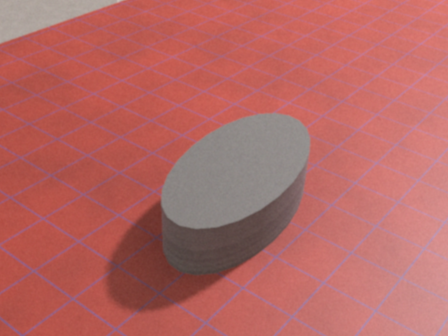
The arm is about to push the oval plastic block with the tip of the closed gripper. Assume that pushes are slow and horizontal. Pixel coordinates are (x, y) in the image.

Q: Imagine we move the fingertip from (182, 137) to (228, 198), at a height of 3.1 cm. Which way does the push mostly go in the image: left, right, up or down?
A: down

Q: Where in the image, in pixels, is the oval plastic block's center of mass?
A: (239, 185)

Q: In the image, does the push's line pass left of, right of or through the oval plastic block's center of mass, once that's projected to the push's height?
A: Left of it

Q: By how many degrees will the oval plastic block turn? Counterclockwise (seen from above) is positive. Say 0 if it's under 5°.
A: 36
